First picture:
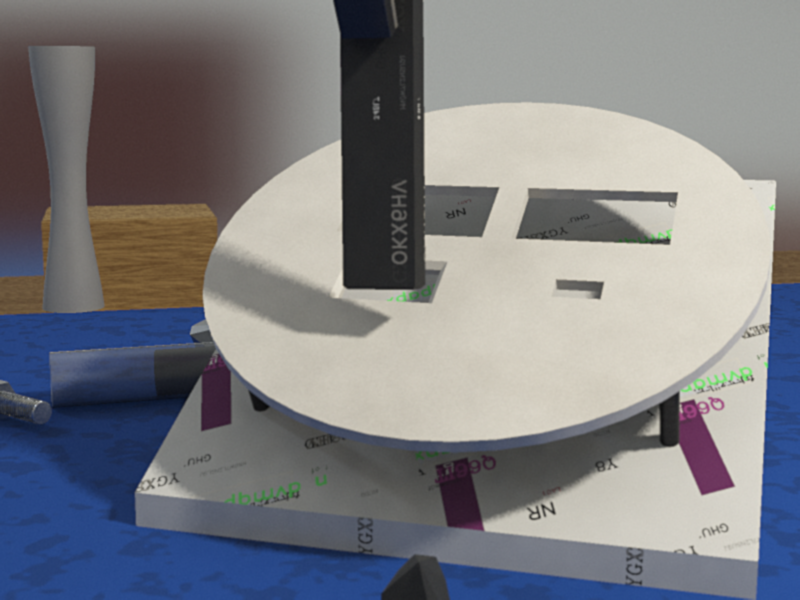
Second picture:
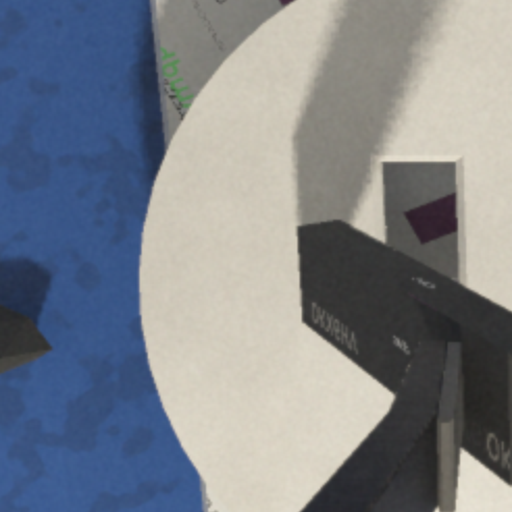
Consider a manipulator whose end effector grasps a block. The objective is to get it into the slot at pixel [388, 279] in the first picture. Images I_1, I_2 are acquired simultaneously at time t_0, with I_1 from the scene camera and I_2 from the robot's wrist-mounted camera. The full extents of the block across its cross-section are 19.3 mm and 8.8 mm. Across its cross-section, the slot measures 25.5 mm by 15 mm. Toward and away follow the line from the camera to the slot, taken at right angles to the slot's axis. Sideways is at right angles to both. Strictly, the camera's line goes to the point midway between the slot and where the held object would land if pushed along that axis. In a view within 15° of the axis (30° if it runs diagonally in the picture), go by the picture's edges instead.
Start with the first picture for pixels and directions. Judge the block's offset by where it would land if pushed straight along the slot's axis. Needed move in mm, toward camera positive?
-19.0 mm
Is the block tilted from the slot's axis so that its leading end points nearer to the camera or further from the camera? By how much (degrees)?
34° nearer
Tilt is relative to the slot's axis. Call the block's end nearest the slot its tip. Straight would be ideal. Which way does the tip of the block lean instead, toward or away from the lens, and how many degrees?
Toward the lens, 34°
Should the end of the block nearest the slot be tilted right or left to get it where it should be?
right
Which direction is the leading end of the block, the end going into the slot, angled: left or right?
left
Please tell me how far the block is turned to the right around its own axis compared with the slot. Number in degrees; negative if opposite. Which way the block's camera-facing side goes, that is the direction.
-1
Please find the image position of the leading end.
x=384, y=289
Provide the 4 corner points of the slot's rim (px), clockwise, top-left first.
x=352, y=260, x=440, y=264, x=427, y=298, x=336, y=293
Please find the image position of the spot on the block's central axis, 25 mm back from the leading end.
x=383, y=190
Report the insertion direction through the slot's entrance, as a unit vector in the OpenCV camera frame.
[0.14, 0.79, 0.60]
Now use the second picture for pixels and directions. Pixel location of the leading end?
x=319, y=269
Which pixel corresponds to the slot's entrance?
x=419, y=224
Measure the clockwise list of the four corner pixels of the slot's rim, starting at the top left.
x=379, y=163, x=454, y=163, x=458, y=283, x=385, y=283
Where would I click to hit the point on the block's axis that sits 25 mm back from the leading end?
x=373, y=304
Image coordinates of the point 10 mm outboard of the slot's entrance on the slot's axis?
x=412, y=240
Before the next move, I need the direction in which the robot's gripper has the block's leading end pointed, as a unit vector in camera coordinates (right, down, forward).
[-0.52, -0.18, 0.83]
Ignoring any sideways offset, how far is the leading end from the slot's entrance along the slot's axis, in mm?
11.2 mm
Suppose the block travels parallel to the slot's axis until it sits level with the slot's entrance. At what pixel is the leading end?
x=331, y=250
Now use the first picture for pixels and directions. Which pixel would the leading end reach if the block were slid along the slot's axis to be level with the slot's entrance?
x=390, y=322
